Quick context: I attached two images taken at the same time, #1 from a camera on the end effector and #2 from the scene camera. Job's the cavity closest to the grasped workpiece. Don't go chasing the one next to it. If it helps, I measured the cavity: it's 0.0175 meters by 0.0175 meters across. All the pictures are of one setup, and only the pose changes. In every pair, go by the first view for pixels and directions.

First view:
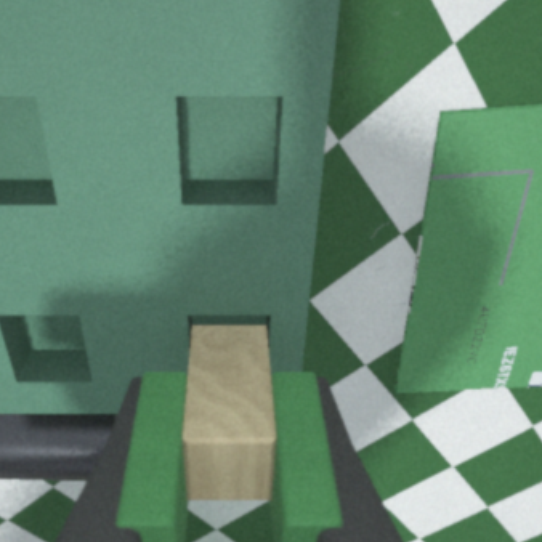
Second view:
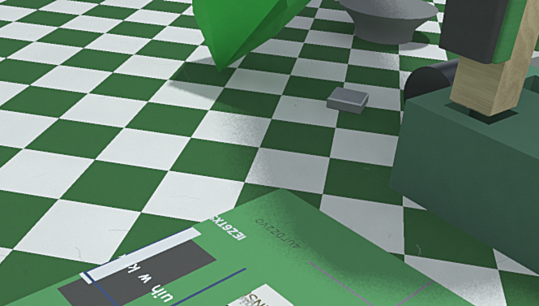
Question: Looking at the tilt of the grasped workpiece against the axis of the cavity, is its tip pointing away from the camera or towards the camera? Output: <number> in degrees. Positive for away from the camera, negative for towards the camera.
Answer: 0

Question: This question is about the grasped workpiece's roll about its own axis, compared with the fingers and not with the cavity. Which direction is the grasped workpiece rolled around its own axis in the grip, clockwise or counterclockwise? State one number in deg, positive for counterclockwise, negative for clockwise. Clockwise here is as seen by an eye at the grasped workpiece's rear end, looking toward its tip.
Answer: 0

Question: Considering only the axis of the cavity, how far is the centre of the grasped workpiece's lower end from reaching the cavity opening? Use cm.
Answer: 0.2 cm

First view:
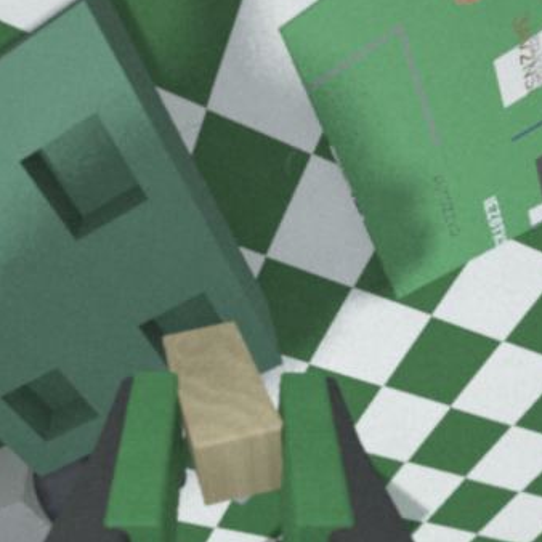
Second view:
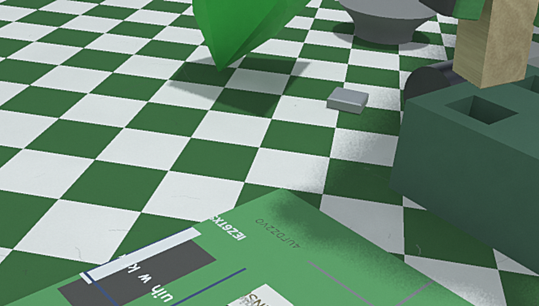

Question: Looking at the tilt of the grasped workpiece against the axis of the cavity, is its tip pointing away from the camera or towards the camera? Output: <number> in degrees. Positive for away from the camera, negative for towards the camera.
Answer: 1

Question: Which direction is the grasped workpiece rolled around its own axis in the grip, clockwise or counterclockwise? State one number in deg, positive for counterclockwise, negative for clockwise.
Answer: 6

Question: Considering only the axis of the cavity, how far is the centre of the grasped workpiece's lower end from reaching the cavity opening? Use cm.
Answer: 1.2 cm

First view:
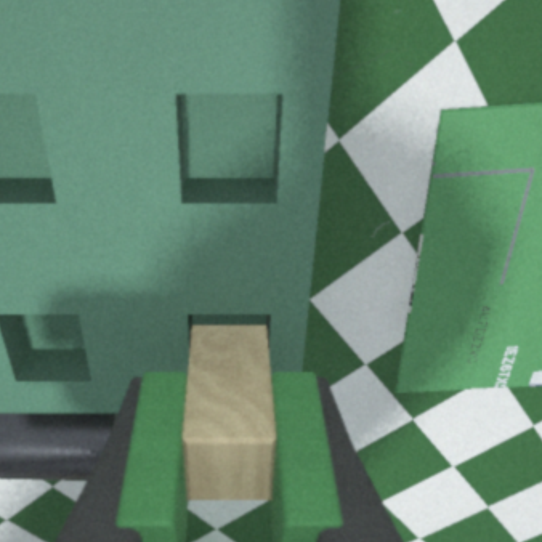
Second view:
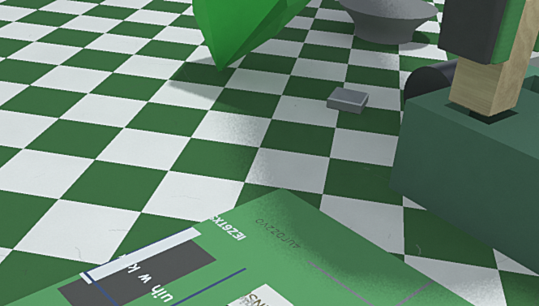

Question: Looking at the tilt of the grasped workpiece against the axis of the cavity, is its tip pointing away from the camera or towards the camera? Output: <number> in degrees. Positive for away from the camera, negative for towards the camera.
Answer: 0

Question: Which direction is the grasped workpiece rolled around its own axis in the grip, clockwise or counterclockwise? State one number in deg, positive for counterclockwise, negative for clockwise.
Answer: 0

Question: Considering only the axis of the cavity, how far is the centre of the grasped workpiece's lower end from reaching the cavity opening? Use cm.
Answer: 0.1 cm
